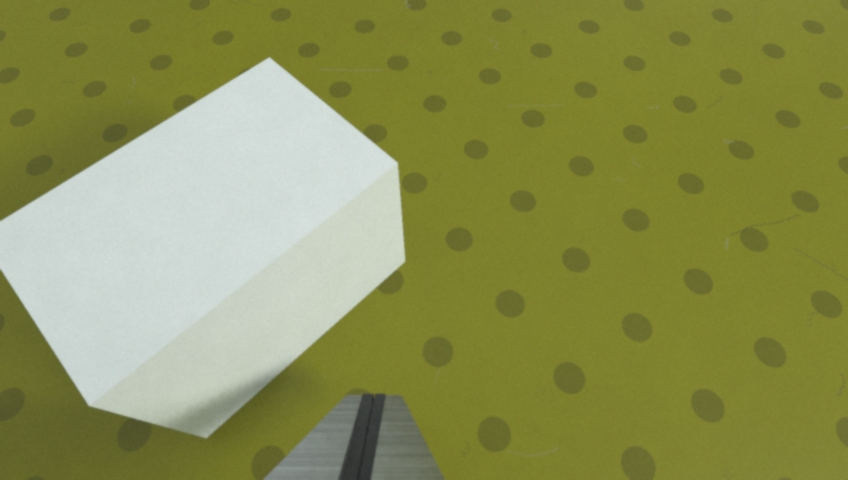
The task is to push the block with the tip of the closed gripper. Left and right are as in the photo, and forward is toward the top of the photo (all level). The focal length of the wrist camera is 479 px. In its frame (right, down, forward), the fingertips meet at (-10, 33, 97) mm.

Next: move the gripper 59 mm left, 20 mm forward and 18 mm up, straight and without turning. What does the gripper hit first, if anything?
The block
